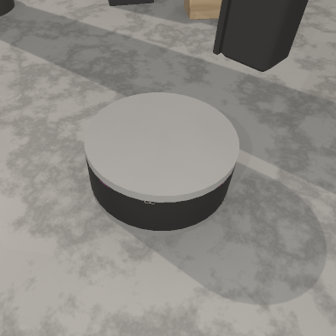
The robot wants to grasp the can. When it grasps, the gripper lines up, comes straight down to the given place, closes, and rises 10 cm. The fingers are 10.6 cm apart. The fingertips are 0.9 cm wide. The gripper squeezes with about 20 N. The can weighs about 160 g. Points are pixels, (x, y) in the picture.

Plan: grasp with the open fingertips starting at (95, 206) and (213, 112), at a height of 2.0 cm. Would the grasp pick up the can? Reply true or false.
true
